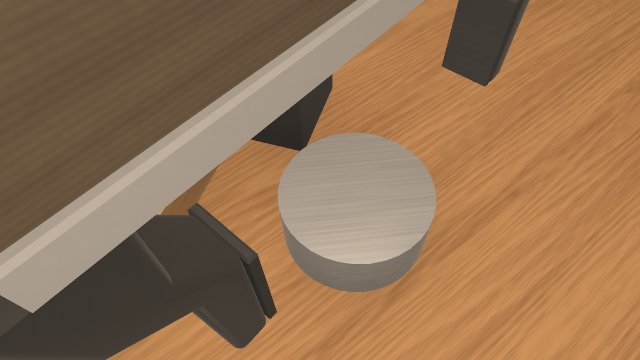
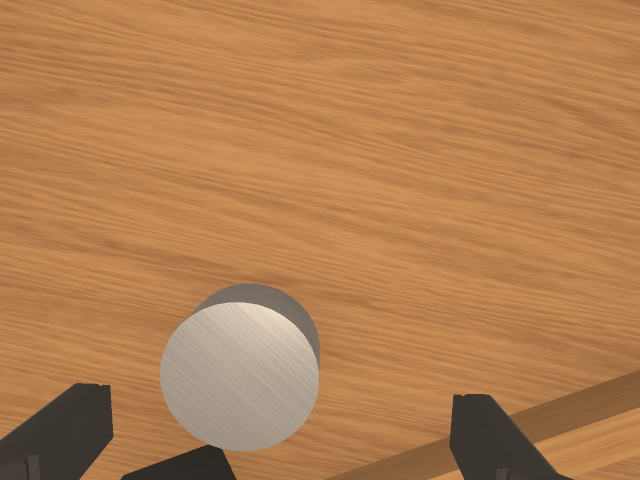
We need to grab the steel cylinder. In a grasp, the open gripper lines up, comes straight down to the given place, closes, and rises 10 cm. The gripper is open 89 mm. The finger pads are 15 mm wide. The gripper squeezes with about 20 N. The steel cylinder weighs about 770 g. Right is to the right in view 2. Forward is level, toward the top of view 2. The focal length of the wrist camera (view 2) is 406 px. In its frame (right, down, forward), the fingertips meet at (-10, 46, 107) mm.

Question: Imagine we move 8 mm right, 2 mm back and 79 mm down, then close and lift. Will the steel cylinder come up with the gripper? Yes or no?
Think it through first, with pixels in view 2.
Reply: Open fingertips: (219, 316) and (415, 321)
Their height above the table: 9 mm
Way in: a finger hits the steel cylinder at (203, 348).
Answer: No
